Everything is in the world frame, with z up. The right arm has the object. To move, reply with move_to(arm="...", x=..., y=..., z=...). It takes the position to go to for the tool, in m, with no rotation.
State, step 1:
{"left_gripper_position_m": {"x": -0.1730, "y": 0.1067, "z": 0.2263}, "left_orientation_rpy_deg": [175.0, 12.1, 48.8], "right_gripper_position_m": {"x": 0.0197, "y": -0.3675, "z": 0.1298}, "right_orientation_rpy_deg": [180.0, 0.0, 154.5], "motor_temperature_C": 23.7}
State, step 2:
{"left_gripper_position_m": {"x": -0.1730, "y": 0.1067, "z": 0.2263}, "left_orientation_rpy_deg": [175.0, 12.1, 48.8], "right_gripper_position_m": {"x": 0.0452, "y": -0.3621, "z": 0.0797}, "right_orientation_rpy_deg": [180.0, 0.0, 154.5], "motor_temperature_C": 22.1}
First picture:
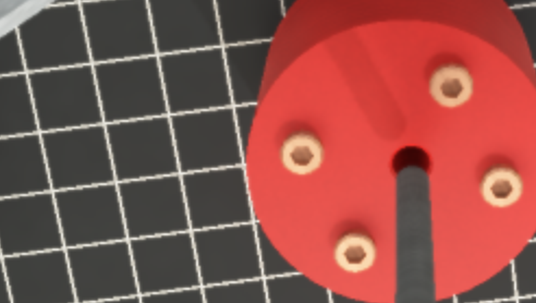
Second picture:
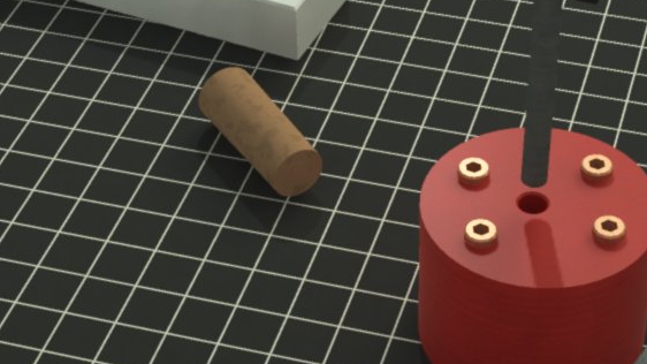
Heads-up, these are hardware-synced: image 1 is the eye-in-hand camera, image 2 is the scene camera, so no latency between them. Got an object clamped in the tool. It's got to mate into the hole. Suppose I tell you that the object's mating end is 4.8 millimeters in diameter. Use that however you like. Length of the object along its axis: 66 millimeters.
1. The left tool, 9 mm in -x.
move_to(arm="left", x=-0.1820, y=0.1067, z=0.2263)

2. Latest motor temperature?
22.1 C
